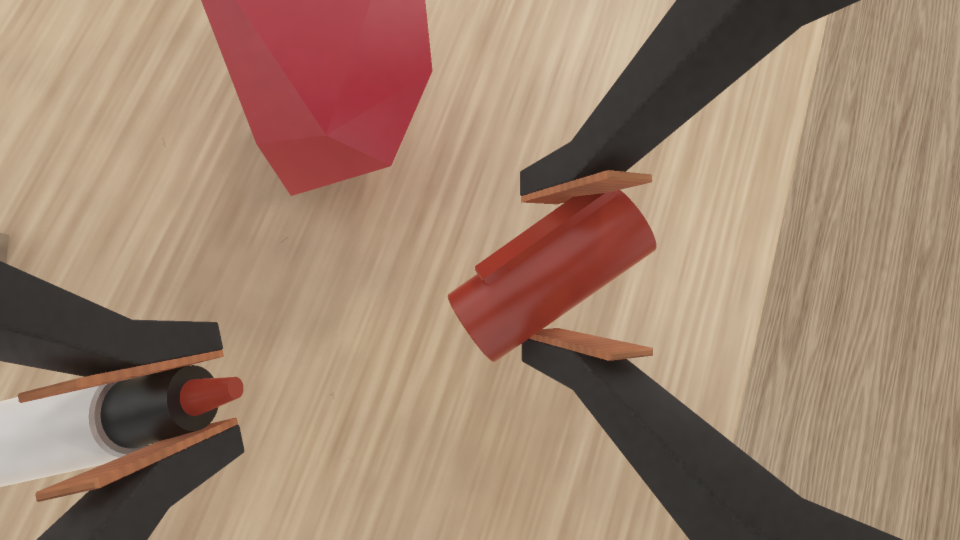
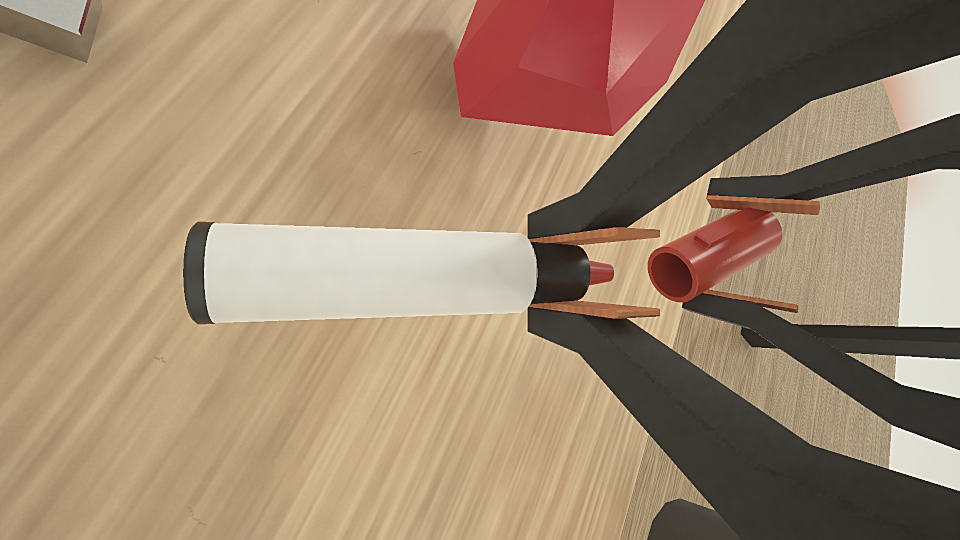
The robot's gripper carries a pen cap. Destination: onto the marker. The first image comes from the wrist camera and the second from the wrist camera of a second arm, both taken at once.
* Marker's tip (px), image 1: (235, 387)
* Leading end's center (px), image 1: (470, 328)
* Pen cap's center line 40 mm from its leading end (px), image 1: (606, 233)
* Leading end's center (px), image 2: (670, 275)
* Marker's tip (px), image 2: (608, 273)
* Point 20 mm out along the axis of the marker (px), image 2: (672, 273)
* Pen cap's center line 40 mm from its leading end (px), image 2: (743, 236)
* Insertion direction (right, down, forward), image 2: [-0.94, 0.00, -0.34]
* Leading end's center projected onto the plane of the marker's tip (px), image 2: (554, 275)
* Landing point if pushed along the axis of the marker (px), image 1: (308, 367)

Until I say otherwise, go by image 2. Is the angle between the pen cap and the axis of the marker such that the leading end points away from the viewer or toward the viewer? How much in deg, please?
Toward, 5°

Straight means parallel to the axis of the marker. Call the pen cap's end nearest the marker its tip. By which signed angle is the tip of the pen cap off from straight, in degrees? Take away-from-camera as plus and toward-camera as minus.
-5°

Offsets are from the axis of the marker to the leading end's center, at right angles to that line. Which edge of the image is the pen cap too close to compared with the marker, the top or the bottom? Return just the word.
bottom

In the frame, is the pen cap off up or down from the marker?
down

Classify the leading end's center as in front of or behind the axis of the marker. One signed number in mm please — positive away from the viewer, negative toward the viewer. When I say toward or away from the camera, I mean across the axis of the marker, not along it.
27

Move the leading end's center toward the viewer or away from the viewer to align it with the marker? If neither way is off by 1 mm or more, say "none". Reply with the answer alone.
Toward

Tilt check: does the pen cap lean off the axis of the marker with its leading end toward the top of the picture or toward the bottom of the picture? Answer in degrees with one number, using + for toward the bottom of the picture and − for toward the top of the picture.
21

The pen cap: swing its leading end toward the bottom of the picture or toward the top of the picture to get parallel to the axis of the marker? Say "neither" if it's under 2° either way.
Up

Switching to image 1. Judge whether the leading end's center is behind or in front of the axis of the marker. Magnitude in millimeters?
Behind, 27 mm

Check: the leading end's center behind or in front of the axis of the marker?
Behind

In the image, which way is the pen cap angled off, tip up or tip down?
Tip down

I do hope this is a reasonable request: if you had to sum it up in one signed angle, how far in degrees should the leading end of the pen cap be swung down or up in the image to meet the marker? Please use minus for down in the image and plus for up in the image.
+21°
